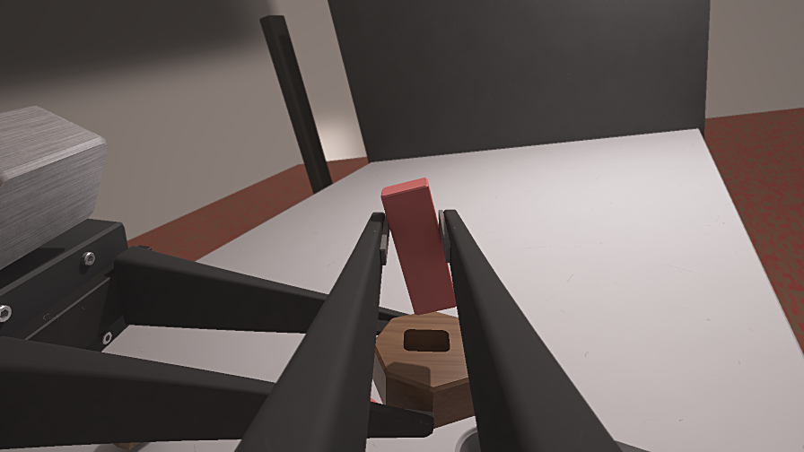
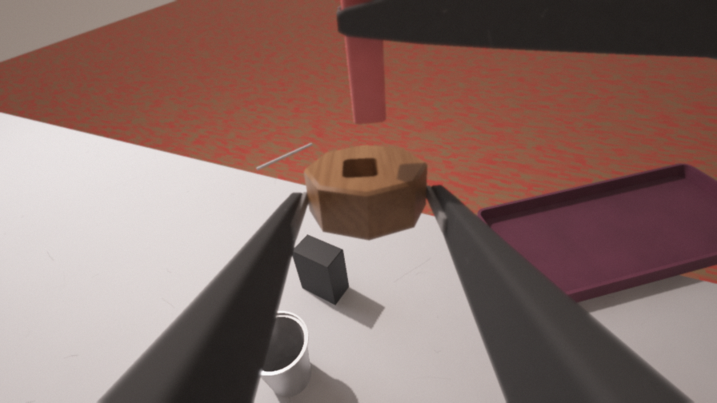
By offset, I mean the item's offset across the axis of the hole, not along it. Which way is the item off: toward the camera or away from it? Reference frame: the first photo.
Toward the camera, 3.5 mm.
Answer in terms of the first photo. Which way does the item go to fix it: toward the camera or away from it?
Away from the camera, 3.5 mm.
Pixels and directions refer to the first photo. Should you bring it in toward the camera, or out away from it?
Out away from it
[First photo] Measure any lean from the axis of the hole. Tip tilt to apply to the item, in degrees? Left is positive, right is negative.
+15°
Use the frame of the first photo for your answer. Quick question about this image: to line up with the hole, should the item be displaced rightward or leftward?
It should be displaced leftward.
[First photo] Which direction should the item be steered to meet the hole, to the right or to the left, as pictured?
It should be steered to the left.
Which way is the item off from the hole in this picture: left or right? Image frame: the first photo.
right
